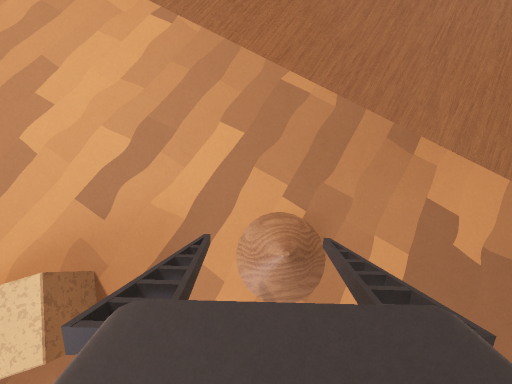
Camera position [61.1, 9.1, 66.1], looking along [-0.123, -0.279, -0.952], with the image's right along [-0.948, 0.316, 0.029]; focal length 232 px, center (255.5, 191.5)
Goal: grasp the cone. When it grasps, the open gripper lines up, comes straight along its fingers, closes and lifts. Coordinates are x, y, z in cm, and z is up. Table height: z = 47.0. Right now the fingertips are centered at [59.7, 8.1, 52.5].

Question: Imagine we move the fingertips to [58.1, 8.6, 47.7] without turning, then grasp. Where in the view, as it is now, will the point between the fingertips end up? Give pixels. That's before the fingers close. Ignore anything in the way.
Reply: [284, 246]

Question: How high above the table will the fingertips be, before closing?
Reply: 0.7 cm

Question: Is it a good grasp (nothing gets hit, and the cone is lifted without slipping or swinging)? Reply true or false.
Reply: false
